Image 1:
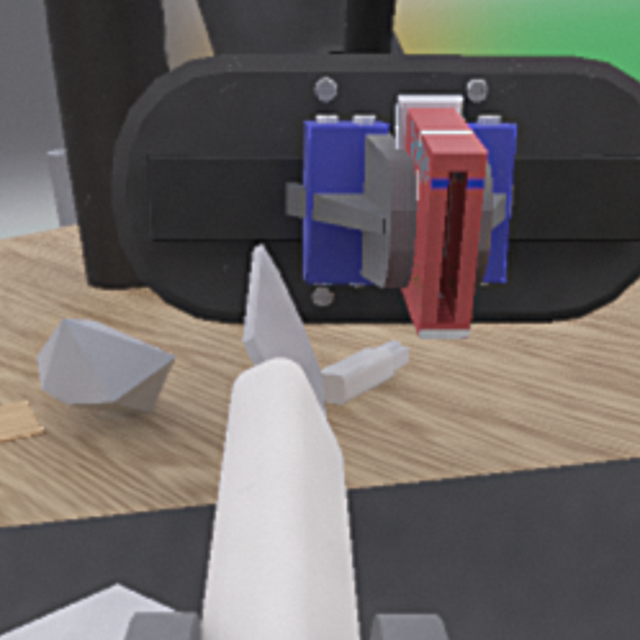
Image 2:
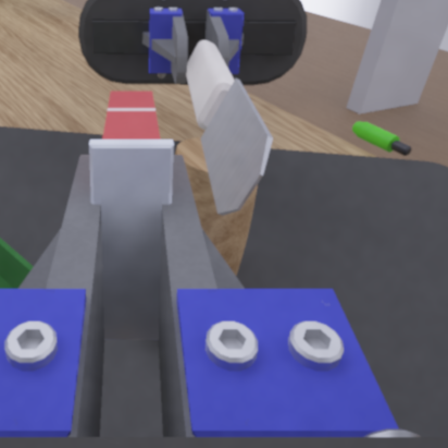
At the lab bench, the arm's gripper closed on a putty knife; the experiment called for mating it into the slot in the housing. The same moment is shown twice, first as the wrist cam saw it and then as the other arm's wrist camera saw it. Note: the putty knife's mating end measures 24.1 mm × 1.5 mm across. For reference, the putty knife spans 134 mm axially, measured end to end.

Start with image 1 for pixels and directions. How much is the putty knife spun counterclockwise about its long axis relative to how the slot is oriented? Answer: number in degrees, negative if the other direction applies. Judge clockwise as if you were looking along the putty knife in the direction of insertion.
25.4
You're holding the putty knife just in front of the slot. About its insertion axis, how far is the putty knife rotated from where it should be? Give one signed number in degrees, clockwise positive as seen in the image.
-25.4°
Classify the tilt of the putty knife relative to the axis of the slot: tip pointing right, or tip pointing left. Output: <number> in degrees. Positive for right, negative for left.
0.9
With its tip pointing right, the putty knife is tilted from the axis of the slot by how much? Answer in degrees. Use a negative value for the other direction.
0.9
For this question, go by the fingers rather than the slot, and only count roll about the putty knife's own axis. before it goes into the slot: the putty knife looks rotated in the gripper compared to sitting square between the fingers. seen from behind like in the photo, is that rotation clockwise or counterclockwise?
counterclockwise
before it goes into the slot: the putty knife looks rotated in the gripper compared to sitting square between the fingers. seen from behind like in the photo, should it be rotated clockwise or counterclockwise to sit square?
clockwise
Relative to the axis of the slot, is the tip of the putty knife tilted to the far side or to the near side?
far side
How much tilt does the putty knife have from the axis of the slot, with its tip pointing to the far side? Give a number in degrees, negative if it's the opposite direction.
4.2
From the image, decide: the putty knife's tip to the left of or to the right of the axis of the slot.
left
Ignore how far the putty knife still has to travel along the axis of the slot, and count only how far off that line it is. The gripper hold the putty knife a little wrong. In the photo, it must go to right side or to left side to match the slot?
Right side
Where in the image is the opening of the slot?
(451,249)
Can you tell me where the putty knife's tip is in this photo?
(289,300)
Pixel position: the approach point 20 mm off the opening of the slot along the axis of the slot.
(470,287)
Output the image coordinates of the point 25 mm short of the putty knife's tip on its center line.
(288,343)
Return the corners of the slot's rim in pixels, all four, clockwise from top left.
(449,170), (468,170), (454,323), (436,323)
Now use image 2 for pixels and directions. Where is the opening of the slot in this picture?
(131,159)
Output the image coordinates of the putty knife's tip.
(249,192)
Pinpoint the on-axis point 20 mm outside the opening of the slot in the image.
(131,132)
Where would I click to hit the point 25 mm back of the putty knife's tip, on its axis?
(234,150)
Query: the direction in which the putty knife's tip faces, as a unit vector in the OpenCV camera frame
[-0.04, 0.43, -0.90]
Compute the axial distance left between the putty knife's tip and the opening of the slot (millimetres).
0.8 mm
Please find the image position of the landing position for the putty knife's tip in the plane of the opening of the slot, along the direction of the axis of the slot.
(250,193)
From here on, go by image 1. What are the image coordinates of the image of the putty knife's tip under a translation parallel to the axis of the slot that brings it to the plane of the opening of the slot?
(289,299)
